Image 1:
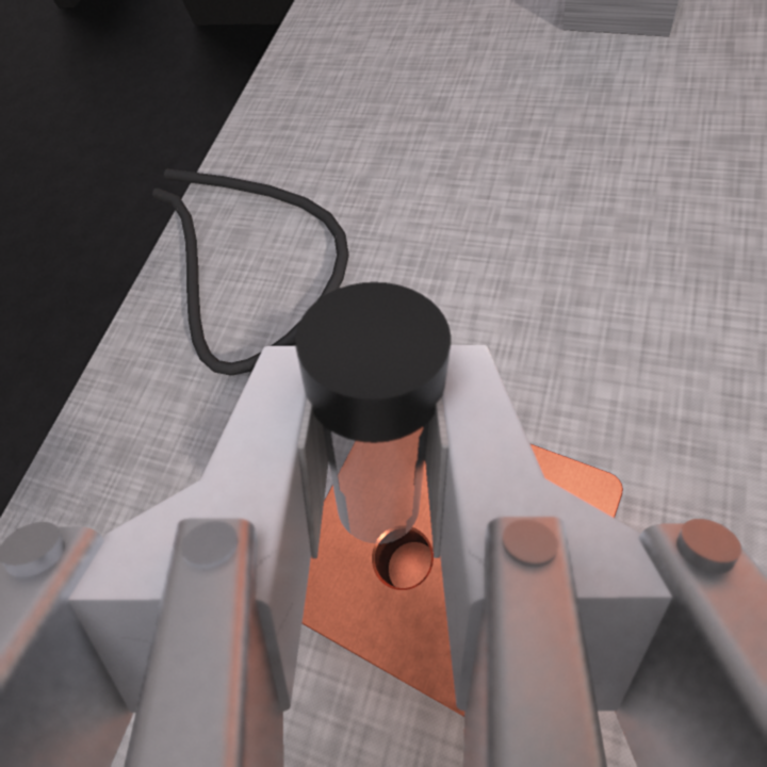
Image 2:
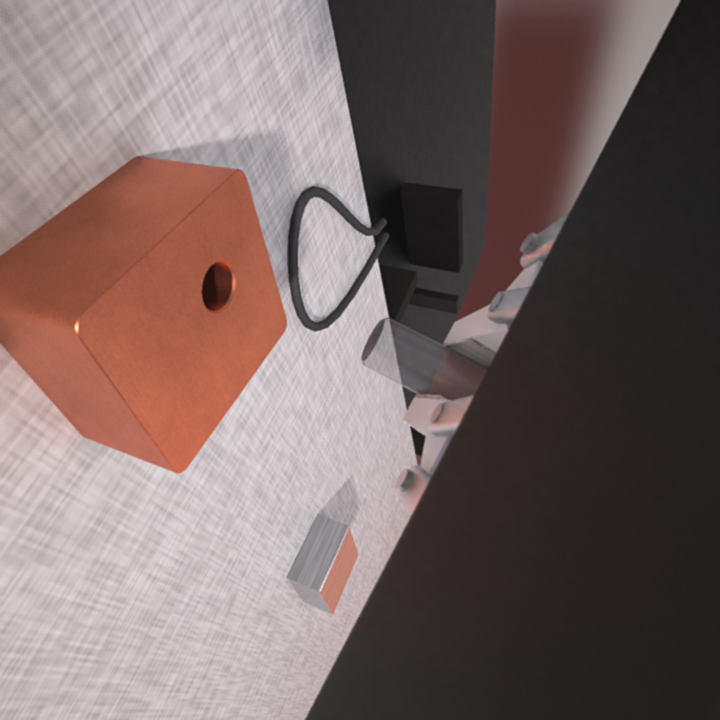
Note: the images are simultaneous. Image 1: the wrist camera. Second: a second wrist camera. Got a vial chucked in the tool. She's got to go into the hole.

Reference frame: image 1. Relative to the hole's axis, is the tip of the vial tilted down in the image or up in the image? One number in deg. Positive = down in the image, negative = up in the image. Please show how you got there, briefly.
Tip at [378, 505]
30 mm back along its center line: [375, 416]
If it were straight, that would be at [332, 452]
The difference has a component of 34.9 px up in the image
At about 6.69 px/mm, that's 34.9 / 6.69 = 5.2 mm
Its back end leans asin(5.2 / 30) = 10° that way, so its tip points down in the image
Answer: 10
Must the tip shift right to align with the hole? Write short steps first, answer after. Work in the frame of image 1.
Tip at [378, 505], hole at [402, 557]
Gap along the axis ≈ 55.2 mm
Pushed straight in, it lands at [421, 556]
Its miss has a component of 18.8 px right
Scale that way ≈ 3.63 px/mm
Offset = 18.8 / 3.63 = 5.2 mm
Answer: no
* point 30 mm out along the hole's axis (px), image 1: [379, 534]
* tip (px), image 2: [373, 340]
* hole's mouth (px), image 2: [219, 287]
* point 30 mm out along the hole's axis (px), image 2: [301, 305]
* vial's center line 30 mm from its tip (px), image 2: [469, 389]
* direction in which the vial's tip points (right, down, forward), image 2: [-0.87, -0.45, 0.20]
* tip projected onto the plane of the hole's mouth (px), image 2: [213, 301]
